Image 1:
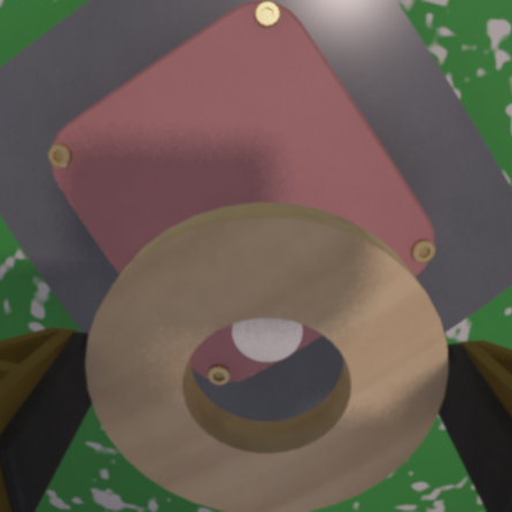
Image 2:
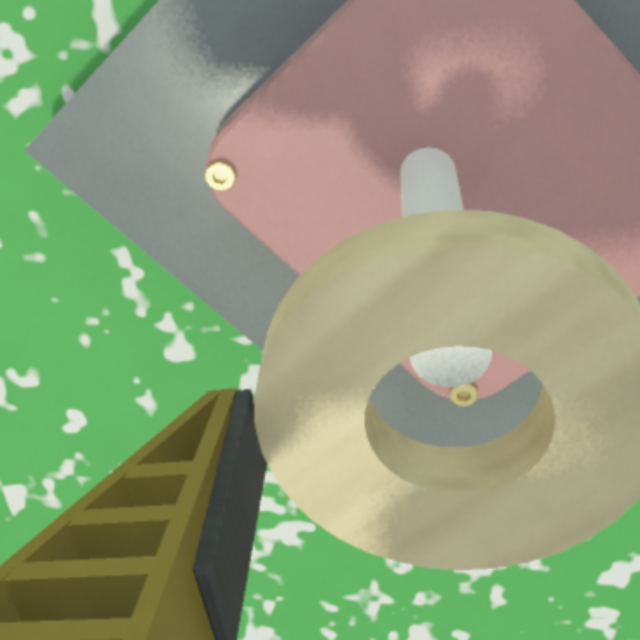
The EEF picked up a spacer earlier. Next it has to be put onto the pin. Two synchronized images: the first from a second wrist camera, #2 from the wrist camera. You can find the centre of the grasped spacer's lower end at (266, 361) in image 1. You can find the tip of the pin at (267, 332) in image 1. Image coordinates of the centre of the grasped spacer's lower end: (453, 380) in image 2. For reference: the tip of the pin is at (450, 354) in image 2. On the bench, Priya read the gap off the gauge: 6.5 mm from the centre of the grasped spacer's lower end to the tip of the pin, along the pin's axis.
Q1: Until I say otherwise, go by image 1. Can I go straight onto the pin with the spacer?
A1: Yes. It's lined up and straight, so guide it straight on.
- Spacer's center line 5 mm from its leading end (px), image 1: (266, 380)
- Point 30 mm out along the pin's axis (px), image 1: (266, 466)
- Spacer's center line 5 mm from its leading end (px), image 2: (456, 408)
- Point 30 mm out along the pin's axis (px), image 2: (475, 555)
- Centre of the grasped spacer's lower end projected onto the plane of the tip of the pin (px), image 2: (449, 346)
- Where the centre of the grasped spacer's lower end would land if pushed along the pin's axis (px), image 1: (267, 339)
